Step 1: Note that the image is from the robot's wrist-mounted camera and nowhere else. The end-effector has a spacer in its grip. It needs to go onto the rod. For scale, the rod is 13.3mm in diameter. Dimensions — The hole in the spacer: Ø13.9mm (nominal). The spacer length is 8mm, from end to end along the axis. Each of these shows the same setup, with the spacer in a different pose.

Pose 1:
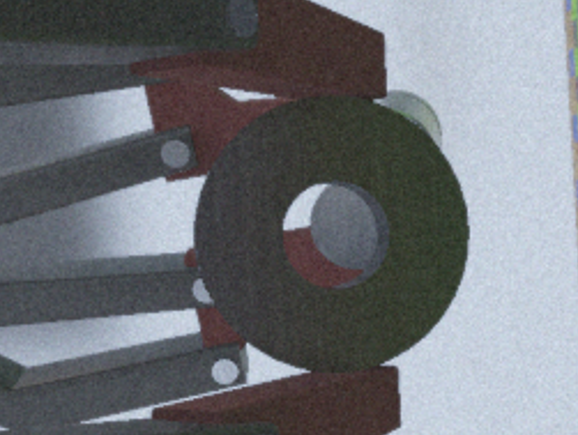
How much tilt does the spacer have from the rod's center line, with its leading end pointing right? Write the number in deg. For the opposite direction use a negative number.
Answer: -16

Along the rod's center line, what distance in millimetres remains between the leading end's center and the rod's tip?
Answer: Can't tell exactly when looking along the axis: roughly 2 to 17 mm. A side view would settle it.

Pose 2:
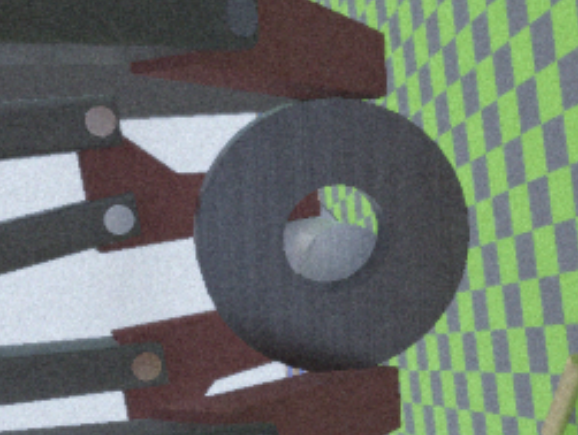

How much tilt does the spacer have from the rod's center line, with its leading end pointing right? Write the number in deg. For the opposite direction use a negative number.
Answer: -1

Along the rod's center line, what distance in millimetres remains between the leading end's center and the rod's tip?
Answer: Can't tell exactly when looking along the axis: roughly 0 to 14 mm. A side view would settle it.

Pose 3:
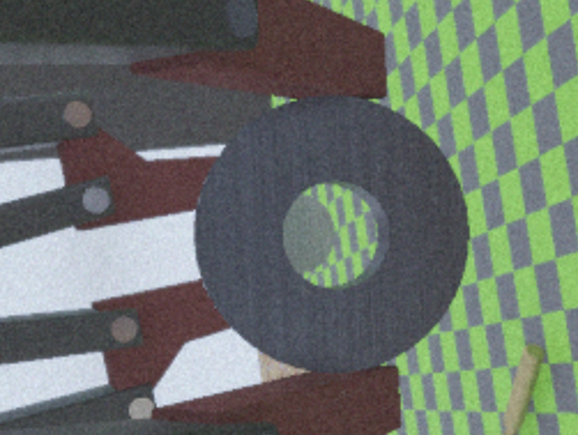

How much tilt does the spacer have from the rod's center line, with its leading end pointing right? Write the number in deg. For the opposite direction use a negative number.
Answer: 2

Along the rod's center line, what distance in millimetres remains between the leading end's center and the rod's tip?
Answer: Can't tell exactly when looking along the axis: roughly 23 to 41 mm. A side view would settle it.
